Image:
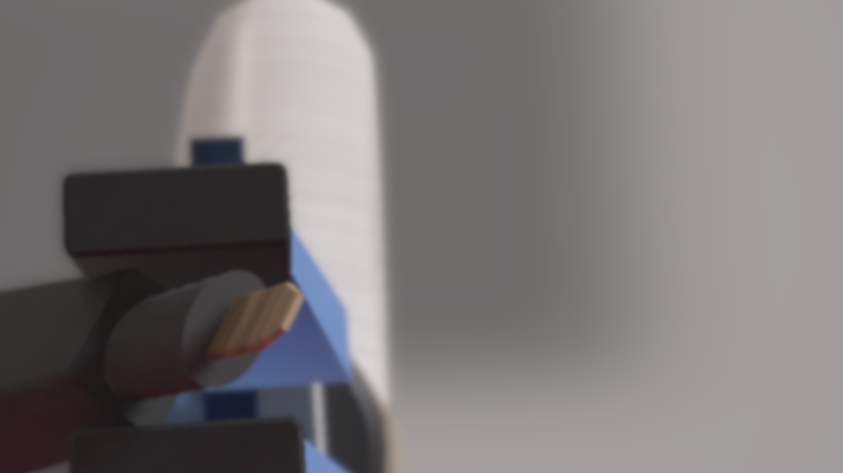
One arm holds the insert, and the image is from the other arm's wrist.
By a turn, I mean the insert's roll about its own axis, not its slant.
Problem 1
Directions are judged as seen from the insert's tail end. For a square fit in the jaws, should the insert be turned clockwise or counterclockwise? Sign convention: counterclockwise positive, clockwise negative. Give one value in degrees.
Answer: -31

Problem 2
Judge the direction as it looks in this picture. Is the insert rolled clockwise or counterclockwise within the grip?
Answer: Clockwise

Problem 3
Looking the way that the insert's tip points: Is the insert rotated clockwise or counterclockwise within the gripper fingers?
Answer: Counterclockwise
